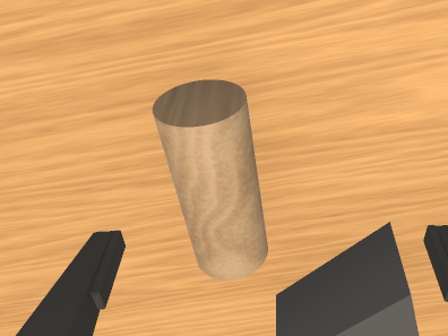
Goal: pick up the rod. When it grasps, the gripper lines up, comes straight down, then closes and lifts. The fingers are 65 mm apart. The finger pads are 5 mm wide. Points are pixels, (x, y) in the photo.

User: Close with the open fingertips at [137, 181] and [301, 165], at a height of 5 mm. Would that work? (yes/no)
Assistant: yes
